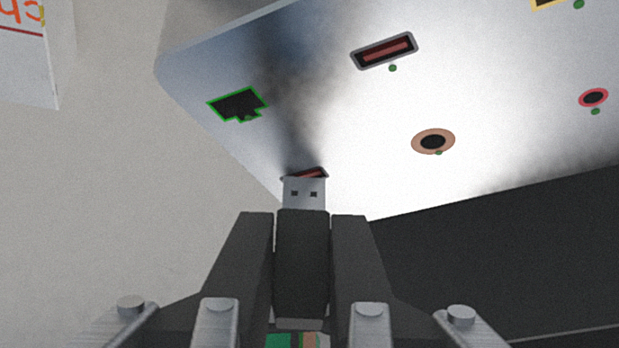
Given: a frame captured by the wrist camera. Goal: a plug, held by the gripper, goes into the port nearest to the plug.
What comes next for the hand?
Twist the plug 31 degrees counterclockwise, as seen from its back end. Then push it straight in.
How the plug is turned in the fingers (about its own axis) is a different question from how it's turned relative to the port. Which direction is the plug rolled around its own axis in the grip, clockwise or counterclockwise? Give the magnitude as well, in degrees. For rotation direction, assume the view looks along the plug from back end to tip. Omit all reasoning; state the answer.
clockwise, 3 degrees
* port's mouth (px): (304,177)
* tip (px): (304,181)
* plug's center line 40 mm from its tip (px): (299,314)
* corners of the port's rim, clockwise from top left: (281,178), (319,167), (327,176), (289,186)
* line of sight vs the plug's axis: 56 degrees
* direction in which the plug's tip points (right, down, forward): [0.04, -0.86, 0.51]
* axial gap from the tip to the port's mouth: 1.3 mm
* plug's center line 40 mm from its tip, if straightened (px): (299,315)
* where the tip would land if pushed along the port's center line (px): (304,177)
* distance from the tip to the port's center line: 0.0 mm
